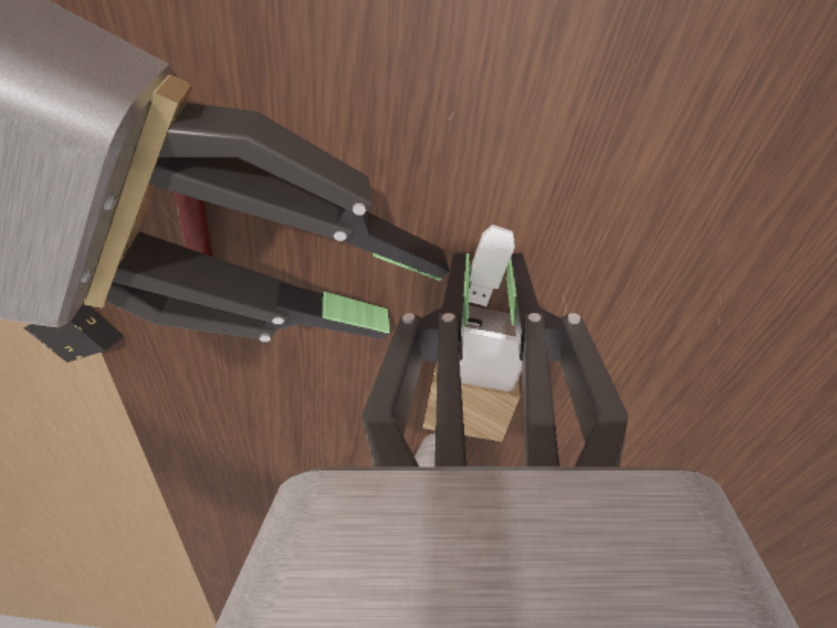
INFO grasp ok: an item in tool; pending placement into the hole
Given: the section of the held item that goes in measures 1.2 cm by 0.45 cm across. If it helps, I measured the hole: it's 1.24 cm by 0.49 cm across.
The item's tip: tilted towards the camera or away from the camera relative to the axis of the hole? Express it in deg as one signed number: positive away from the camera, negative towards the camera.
-11
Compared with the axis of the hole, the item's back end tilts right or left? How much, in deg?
Right, 6°
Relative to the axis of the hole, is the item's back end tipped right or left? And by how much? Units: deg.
Right, 6°
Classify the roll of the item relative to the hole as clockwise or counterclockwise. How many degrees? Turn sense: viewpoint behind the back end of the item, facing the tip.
Counterclockwise, 2°
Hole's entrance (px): (470, 321)
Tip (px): (475, 301)
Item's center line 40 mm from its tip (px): (501, 232)
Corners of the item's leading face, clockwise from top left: (464, 296), (486, 302), (486, 306), (464, 300)
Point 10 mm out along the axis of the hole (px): (474, 307)
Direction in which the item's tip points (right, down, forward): [-0.32, 0.89, 0.33]
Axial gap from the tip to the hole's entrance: 0.0142 m
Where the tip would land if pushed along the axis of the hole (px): (470, 321)
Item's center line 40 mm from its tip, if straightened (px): (492, 235)
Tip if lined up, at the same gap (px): (476, 300)
